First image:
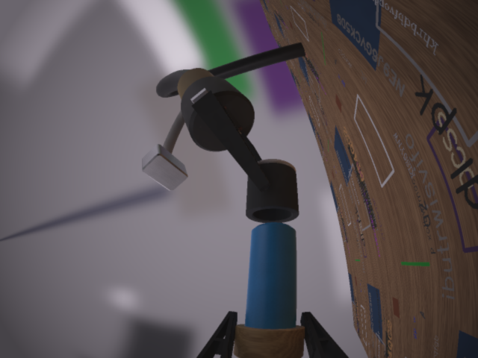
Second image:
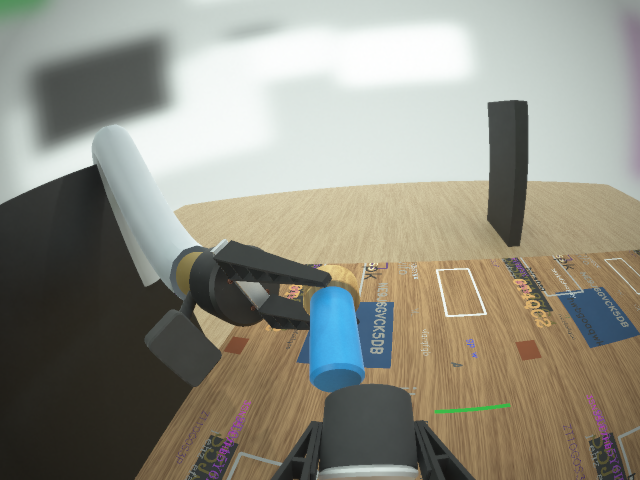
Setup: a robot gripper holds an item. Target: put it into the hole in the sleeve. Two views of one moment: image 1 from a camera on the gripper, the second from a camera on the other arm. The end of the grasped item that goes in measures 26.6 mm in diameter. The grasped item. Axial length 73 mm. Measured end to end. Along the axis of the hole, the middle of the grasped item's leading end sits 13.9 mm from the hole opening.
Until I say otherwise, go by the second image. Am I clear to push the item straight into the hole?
No. Swing the item's tail end 6° right, pivoting on its tip. Move the item 14 mm right and 6 mm to the near side. Then slide it straight in.
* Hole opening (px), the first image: (272, 215)
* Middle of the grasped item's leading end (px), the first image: (273, 229)
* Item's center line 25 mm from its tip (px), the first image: (272, 271)
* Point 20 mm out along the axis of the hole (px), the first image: (272, 244)
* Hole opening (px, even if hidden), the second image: (368, 403)
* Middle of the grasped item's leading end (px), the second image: (337, 381)
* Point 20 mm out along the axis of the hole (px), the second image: (367, 365)
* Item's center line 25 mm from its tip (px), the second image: (334, 342)
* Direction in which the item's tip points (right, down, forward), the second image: [0.04, 0.50, -0.86]
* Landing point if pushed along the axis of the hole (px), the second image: (336, 407)
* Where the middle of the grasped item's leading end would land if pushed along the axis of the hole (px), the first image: (273, 208)

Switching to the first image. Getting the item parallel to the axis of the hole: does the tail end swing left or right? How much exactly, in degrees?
0°
